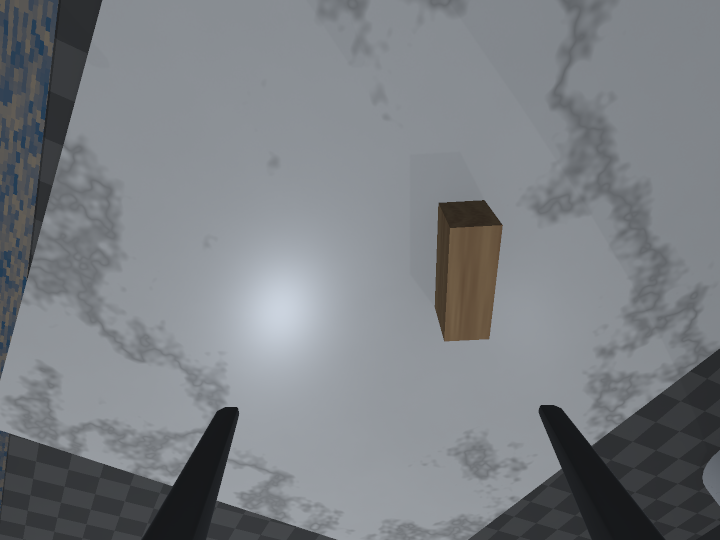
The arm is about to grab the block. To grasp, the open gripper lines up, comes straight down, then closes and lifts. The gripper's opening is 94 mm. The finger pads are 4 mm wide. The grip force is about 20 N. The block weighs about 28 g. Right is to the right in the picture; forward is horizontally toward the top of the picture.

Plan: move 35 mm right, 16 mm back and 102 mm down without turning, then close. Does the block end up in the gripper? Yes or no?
Yes
